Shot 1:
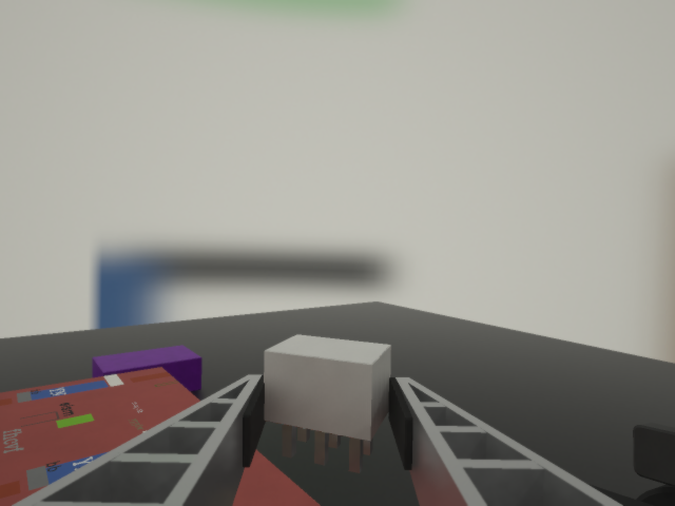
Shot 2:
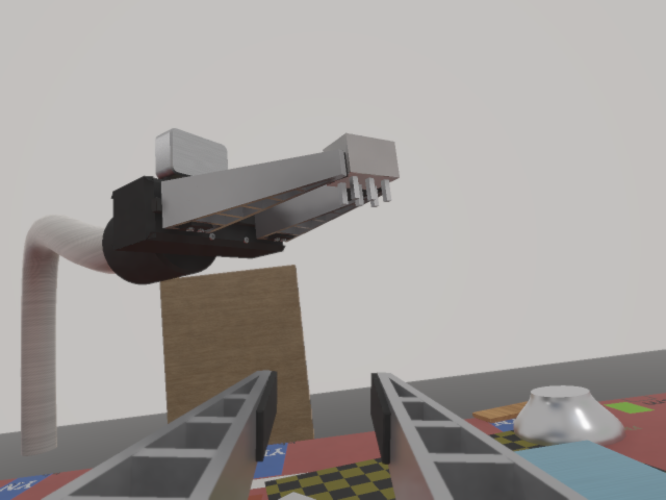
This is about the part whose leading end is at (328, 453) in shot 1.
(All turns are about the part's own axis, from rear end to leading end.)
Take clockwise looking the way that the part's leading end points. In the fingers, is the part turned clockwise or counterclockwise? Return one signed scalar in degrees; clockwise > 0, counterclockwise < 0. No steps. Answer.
21.0
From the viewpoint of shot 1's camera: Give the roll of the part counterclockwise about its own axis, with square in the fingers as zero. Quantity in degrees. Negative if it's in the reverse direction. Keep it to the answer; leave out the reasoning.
-21.0
